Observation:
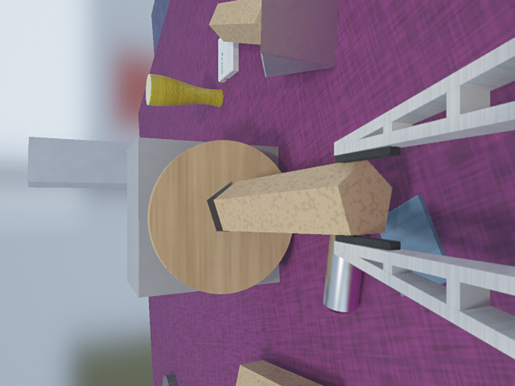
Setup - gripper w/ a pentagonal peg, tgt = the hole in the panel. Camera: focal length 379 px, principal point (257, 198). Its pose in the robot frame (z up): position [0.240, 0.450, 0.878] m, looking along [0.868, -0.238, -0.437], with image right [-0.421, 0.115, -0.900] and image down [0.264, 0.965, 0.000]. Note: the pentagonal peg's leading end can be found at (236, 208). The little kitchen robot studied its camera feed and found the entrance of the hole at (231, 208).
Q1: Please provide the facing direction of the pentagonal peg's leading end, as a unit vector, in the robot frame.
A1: [0.97, -0.21, 0.13]

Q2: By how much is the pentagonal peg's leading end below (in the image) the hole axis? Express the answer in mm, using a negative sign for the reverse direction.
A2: -0.3

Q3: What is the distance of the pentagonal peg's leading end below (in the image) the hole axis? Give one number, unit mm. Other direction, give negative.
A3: -0.3

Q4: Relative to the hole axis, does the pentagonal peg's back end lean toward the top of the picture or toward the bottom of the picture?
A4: Up

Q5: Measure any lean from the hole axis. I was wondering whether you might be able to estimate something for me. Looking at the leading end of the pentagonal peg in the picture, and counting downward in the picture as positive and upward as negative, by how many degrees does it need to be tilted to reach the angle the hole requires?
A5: -2.5°

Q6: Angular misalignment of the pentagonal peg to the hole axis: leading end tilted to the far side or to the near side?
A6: Near side

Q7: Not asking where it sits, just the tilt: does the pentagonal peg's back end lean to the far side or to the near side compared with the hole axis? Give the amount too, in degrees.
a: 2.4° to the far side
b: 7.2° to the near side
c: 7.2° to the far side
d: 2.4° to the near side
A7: c

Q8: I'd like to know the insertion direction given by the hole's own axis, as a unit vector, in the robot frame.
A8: [0.97, -0.25, 0.00]

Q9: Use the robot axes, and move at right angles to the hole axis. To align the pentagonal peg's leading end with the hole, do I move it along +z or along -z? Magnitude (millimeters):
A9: 0.8 mm -z

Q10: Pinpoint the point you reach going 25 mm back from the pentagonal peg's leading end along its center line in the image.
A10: (264, 206)

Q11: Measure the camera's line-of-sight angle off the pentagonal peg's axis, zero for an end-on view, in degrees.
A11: 30.0

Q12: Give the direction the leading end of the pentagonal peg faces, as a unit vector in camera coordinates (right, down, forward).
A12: [-0.55, 0.06, 0.84]

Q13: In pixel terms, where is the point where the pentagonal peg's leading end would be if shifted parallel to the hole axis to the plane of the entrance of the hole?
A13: (230, 208)

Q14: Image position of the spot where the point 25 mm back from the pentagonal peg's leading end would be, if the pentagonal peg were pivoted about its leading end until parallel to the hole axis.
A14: (258, 208)
